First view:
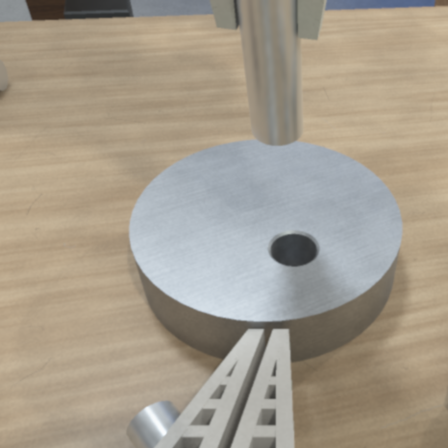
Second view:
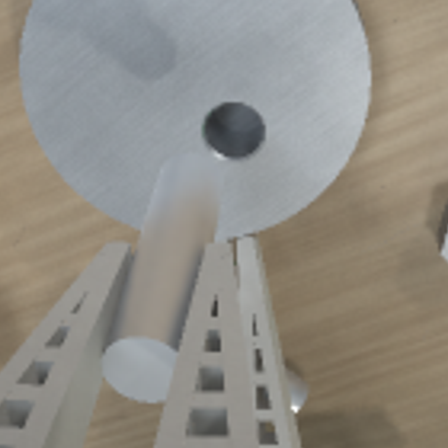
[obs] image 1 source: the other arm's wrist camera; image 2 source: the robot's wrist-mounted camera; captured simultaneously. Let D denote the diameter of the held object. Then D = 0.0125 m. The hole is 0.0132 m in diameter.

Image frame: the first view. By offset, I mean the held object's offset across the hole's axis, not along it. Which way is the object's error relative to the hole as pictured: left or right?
Left
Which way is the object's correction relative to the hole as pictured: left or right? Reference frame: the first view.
Right
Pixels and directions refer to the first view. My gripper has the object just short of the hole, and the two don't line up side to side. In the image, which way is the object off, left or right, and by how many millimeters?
Left, 3.7 mm
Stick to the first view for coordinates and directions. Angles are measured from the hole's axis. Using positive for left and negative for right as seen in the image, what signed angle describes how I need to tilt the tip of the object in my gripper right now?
2°
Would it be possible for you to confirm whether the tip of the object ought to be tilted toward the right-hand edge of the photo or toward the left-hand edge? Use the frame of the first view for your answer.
It ought to be tilted toward the left-hand edge.
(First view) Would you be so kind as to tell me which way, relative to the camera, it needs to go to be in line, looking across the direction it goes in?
Toward the camera
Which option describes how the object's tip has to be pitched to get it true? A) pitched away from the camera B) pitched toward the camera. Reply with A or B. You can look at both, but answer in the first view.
B
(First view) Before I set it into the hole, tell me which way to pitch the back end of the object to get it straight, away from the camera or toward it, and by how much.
Away from the camera by 6°
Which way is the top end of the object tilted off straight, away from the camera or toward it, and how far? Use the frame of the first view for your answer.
Toward the camera, 6 degrees
